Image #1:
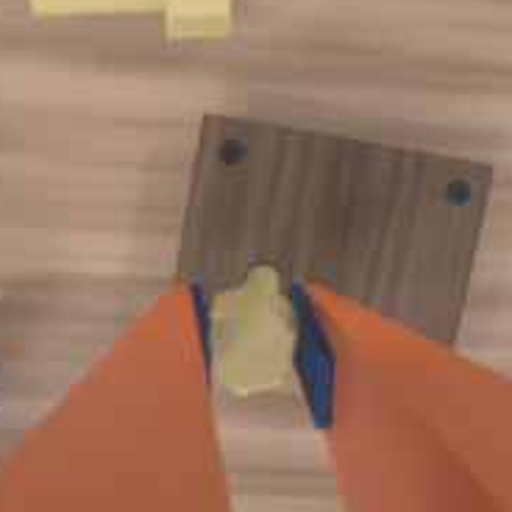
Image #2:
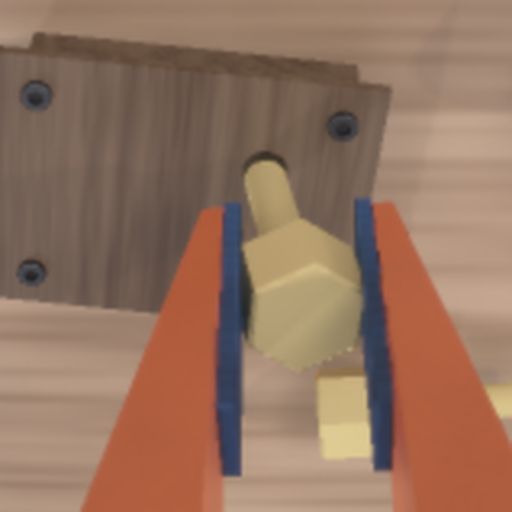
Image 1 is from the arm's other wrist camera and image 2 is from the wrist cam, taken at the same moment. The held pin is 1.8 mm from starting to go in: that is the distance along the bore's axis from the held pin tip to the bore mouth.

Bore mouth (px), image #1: [261, 279]
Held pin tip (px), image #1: [262, 280]
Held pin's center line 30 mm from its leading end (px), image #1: [249, 343]
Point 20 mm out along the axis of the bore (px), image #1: [272, 309]
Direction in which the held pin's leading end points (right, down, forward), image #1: [0.15, -0.22, 0.96]
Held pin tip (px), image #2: [265, 179]
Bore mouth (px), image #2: [265, 170]
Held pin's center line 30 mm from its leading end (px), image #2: [303, 308]
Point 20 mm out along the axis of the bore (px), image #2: [265, 262]
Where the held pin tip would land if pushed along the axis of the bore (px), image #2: [265, 171]
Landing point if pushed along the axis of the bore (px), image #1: [261, 278]

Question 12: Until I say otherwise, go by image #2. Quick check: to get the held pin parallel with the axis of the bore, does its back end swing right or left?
Left

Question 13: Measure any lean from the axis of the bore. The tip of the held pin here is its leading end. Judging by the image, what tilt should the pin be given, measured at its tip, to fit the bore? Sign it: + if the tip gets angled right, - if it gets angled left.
8°

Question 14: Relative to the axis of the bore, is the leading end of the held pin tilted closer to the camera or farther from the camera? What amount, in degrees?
Farther, 5 deg

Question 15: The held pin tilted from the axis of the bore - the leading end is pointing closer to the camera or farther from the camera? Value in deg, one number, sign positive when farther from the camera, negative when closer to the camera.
5
